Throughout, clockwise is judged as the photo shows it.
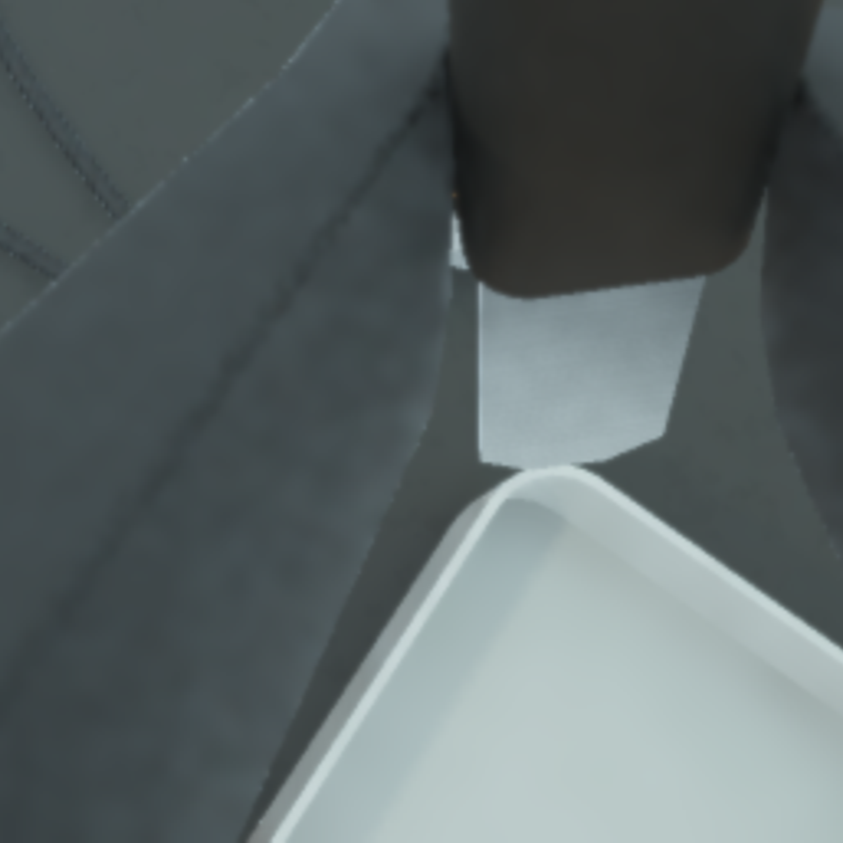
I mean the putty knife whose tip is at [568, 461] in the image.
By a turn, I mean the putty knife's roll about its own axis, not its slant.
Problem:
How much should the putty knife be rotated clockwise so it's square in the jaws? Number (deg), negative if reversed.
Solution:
+11
